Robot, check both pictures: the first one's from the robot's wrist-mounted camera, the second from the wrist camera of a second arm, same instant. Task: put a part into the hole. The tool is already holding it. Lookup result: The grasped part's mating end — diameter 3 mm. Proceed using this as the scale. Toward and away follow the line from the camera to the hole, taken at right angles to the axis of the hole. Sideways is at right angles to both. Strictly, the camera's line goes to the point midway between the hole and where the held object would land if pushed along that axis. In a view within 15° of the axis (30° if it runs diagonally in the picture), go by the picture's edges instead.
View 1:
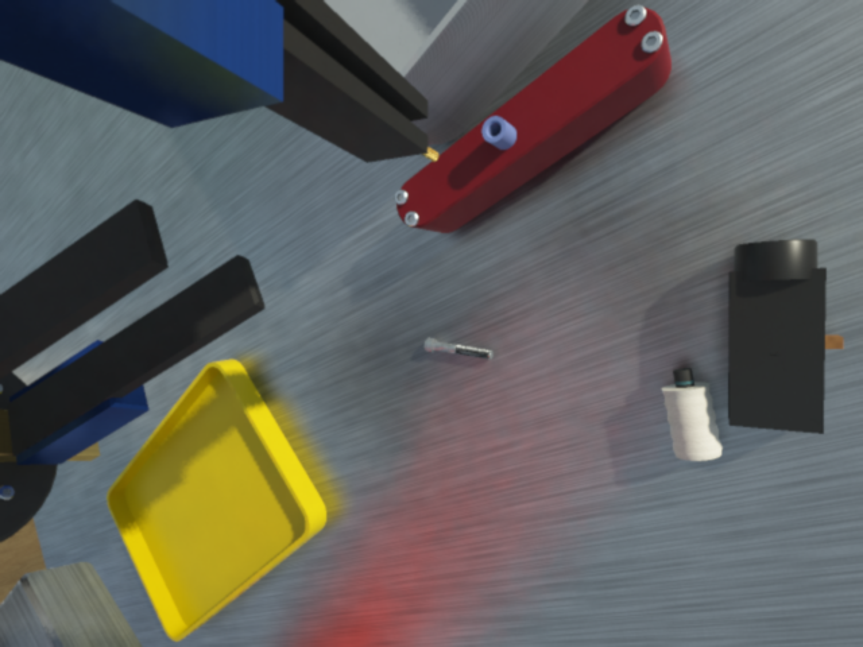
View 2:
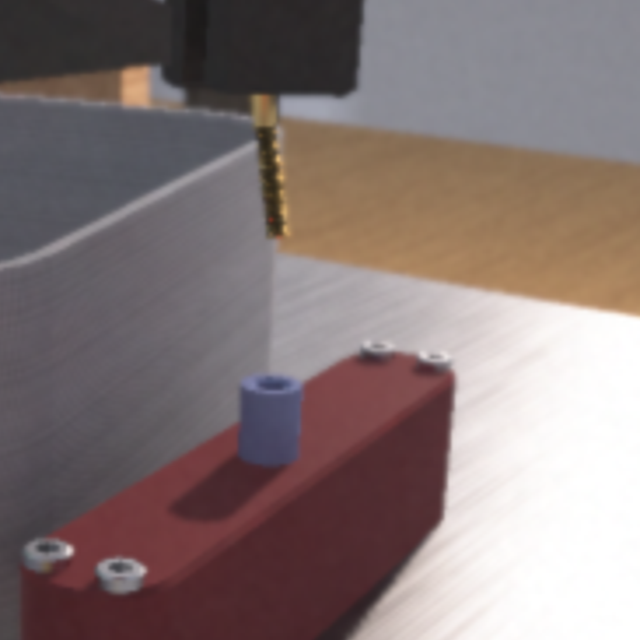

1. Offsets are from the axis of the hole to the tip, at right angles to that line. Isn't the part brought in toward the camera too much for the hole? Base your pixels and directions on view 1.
No

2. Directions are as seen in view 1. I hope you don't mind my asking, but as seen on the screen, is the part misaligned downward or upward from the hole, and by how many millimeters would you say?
Downward, 16 mm
